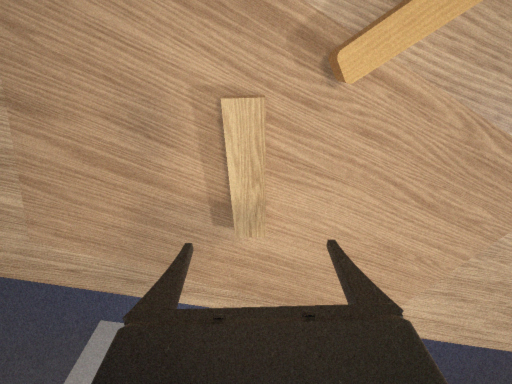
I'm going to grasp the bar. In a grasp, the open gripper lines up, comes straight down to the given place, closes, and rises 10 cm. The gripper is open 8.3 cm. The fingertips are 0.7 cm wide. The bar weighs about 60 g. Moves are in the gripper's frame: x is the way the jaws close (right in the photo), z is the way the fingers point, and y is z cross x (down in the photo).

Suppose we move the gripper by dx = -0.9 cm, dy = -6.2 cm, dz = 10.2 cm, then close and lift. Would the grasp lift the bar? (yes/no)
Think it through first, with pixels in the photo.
Open fingertips: [197, 107] and [292, 105]
Their height above the table: 0.9 cm
Way in: clear.
The fingers overlap it by 0.8 cm from their tips.
Width at the pads: 3.6 cm
Once gripped, the pads press on it head-on.
Weight: about 60 g
Center of mass: [247, 177], 7.1 cm horizontally from the middle of where it's gripped
The pads can hold that.
Answer: yes
